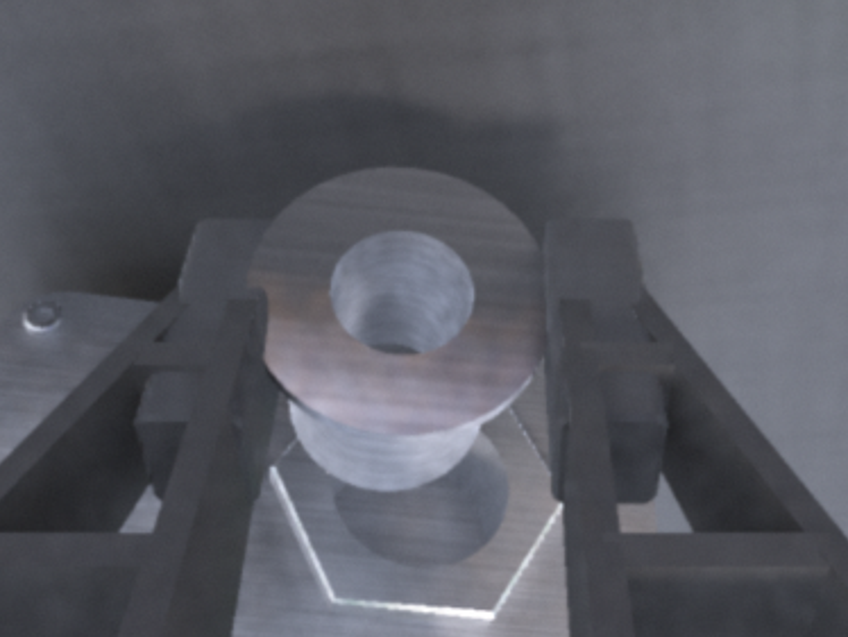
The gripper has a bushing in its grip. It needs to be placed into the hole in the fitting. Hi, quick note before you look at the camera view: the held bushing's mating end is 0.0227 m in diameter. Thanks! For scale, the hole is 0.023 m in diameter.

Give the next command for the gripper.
Swing the bushing's back end 8 degrees further from the camera, pivoting on its leading end. Shift the bushing 0.0067 m to the right. Then push it straight in.
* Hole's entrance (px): (421, 482)
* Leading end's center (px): (387, 397)
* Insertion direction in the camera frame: [-0.19, 0.67, 0.72]
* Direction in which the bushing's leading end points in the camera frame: [-0.13, 0.57, 0.81]
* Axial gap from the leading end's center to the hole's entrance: 0.0171 m
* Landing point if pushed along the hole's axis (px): (371, 469)
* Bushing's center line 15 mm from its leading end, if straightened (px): (405, 322)
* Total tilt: 8 degrees
